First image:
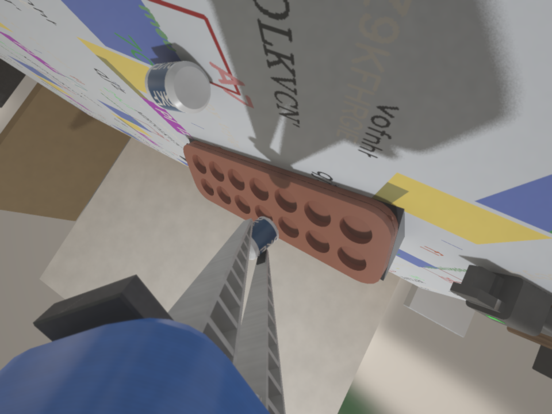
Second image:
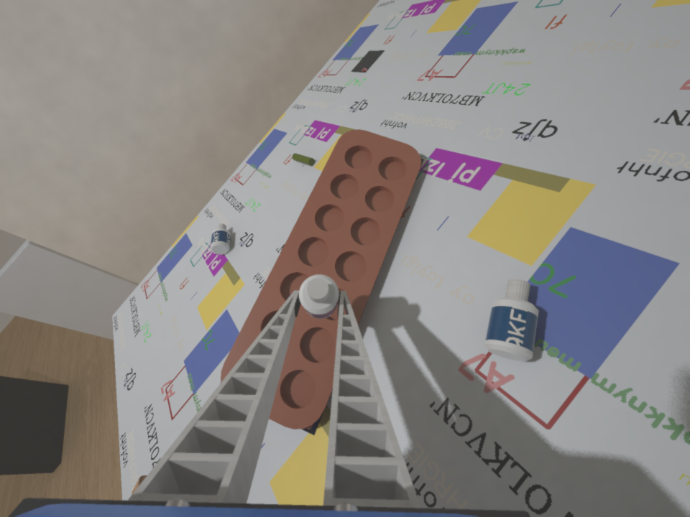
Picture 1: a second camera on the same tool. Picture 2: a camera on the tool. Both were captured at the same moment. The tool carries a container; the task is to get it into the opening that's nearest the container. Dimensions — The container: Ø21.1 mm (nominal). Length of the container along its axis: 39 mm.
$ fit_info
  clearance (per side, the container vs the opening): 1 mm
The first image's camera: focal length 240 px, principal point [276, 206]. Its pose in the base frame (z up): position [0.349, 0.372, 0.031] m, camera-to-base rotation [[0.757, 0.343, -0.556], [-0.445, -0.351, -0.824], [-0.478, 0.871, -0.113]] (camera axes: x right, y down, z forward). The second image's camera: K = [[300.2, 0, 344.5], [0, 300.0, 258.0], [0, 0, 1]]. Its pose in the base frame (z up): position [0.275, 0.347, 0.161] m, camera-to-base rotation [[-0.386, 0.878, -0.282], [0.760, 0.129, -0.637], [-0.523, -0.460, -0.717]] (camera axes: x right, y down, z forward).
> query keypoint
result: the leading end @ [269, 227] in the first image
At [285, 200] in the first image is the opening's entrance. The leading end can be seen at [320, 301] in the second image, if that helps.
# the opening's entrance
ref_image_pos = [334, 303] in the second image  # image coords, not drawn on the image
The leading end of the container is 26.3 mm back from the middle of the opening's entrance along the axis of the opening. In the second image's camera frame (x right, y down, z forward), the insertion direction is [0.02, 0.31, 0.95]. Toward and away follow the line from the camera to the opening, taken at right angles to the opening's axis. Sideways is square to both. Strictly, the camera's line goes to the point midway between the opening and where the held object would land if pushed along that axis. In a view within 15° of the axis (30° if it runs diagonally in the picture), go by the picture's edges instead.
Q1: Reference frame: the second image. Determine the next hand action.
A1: Swing the container's back end 3 degrees to the left, pivoting on its leading end. Shift the container 7.0 mm to the right and 3.2 mm toward the top of the picture. Then push it straight in.
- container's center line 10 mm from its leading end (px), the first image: [260, 234]
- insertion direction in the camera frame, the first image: [0.64, -0.53, 0.55]
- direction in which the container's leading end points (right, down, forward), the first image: [0.66, -0.48, 0.58]
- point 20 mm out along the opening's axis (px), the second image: [332, 298]
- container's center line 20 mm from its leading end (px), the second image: [319, 295]
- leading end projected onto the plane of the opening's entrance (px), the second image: [324, 308]
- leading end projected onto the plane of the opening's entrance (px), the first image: [291, 208]
